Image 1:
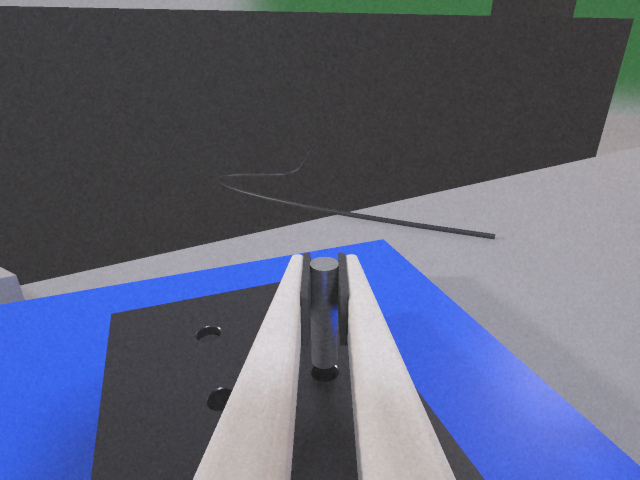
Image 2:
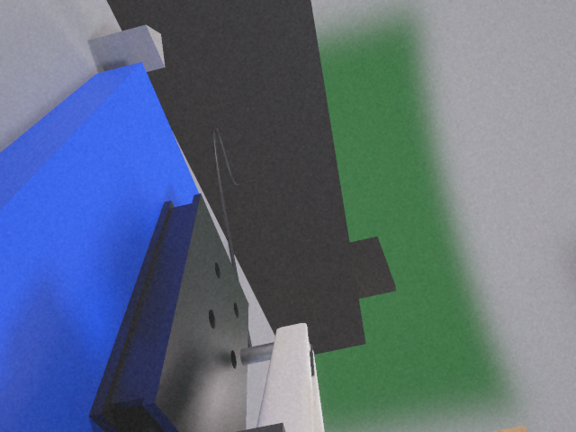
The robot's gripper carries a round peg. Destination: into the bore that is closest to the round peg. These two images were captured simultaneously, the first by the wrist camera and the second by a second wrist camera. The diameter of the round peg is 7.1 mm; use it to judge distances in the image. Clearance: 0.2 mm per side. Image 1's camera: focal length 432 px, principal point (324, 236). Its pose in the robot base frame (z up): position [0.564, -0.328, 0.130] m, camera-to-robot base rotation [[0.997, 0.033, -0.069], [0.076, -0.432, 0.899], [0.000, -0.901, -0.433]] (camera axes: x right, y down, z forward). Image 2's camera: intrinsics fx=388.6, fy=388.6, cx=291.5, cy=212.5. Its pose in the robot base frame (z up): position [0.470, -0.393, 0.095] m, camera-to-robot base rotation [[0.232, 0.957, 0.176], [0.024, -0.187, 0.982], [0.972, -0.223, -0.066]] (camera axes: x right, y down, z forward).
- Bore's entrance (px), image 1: (324, 371)
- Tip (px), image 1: (324, 359)
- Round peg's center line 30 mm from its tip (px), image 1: (324, 265)
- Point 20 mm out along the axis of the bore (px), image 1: (324, 312)
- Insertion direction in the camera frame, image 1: [0.00, 0.90, 0.43]
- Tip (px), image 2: (242, 357)
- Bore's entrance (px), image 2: (233, 359)
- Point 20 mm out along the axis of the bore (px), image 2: (276, 350)
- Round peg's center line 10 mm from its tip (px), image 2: (263, 352)
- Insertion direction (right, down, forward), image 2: [-0.97, 0.22, 0.07]
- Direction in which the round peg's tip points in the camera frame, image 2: [-0.97, 0.22, 0.07]
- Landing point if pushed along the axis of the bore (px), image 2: (233, 358)
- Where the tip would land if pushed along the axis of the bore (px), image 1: (324, 371)

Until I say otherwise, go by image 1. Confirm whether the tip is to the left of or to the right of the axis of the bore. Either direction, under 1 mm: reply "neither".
neither
